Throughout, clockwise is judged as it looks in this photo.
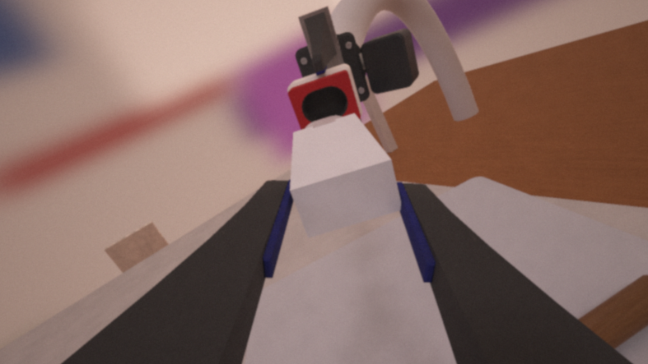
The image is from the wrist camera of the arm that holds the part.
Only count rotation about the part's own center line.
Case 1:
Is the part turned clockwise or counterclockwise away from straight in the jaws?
counterclockwise
